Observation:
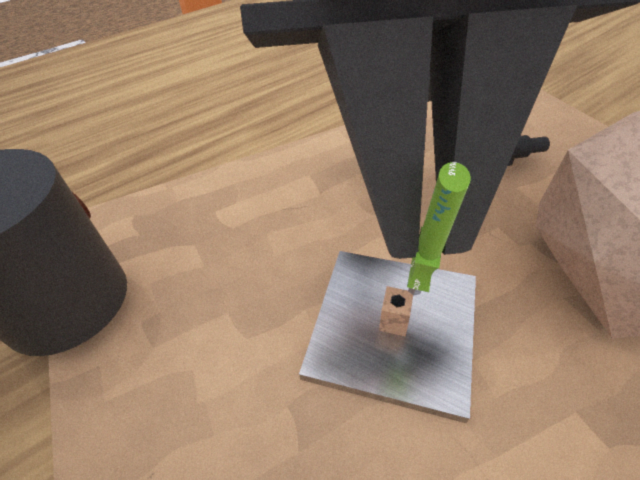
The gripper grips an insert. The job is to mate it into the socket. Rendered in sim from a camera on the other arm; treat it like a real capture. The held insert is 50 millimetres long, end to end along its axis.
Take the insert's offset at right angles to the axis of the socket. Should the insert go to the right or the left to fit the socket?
It should go to the left.

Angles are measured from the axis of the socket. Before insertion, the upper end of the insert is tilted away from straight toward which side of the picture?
Right

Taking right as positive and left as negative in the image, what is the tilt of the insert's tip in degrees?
-3.7°

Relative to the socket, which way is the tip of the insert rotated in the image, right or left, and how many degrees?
Left, 3.7 degrees

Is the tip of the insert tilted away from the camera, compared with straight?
Yes

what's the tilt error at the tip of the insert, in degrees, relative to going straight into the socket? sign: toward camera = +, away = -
-2.5°
